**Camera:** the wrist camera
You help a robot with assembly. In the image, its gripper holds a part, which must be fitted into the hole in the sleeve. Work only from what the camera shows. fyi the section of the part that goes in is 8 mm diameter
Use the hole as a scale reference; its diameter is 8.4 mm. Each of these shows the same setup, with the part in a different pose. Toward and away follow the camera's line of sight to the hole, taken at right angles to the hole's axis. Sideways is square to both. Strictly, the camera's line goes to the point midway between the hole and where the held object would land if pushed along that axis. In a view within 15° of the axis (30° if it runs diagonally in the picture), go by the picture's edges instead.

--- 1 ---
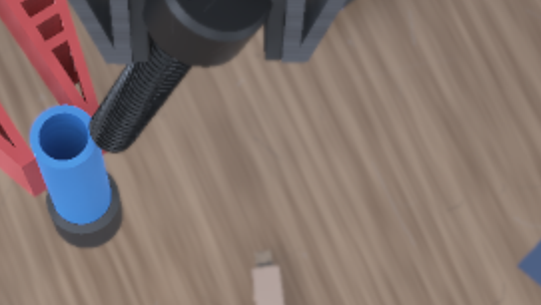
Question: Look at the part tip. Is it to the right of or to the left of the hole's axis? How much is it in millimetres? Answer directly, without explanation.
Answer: right, 7.8 mm
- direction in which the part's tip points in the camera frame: [-0.30, 0.19, 0.93]

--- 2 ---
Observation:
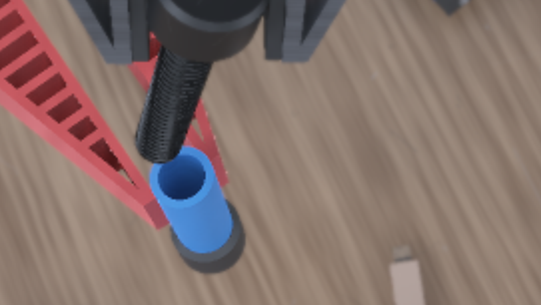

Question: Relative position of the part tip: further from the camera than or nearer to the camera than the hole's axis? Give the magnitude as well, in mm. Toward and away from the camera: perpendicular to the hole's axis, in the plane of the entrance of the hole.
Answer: further, 2.9 mm

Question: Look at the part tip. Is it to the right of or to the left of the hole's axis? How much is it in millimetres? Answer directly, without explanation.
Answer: left, 1.1 mm
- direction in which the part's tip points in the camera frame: [-0.12, 0.24, 0.96]

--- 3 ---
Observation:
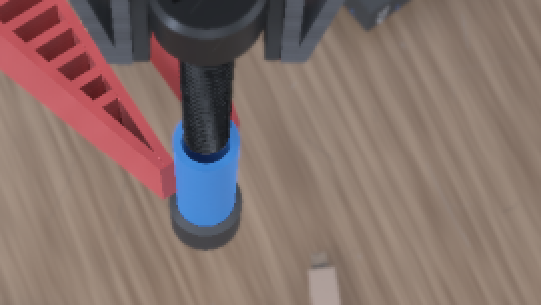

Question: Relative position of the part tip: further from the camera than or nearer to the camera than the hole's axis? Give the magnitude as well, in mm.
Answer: 0.0 mm

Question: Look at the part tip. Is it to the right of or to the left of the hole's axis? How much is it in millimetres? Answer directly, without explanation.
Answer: 0.0 mm
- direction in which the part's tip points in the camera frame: [0.06, 0.19, 0.98]

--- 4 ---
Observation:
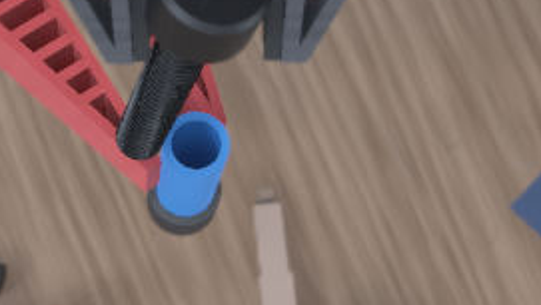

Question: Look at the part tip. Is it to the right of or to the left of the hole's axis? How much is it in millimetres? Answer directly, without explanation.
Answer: left, 9.5 mm
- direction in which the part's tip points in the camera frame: [-0.20, 0.22, 0.95]

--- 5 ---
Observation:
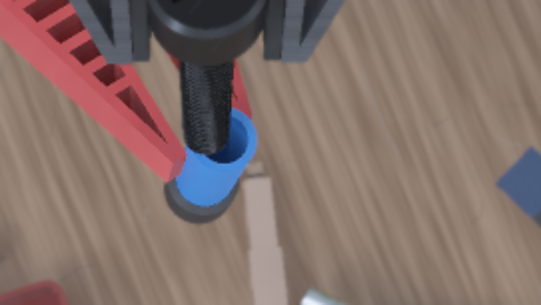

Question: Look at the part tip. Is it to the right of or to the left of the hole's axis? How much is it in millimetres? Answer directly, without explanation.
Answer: left, 3.1 mm
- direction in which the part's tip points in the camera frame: [0.06, 0.19, 0.98]

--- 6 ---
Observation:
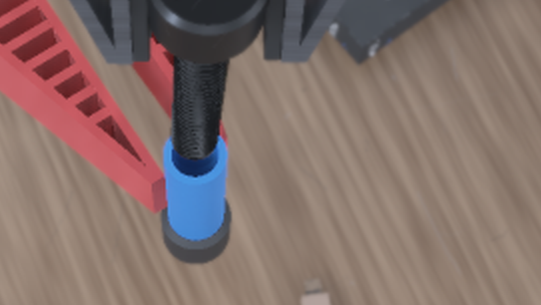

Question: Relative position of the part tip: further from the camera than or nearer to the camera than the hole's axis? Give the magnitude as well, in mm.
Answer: nearer, 2.2 mm

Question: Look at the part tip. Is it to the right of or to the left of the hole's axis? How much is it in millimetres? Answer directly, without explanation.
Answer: left, 0.1 mm
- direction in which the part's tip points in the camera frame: [0.02, 0.22, 0.98]

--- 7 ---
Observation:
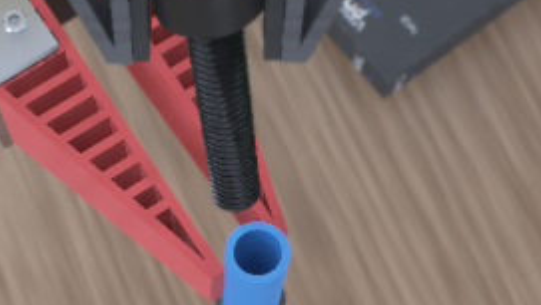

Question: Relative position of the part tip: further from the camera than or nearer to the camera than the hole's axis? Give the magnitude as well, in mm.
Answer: further, 4.3 mm

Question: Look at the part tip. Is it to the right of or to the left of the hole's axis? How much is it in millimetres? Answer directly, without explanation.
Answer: left, 4.6 mm
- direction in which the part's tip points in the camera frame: [0.17, 0.52, 0.84]

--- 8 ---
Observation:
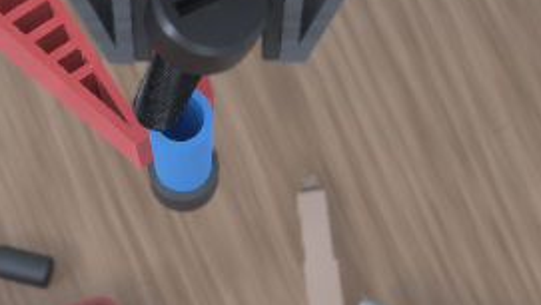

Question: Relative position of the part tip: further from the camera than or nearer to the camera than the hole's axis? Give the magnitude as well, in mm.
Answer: nearer, 0.3 mm

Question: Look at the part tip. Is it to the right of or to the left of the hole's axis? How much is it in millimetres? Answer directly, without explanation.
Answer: left, 3.9 mm
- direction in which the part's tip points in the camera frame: [-0.13, 0.06, 0.99]
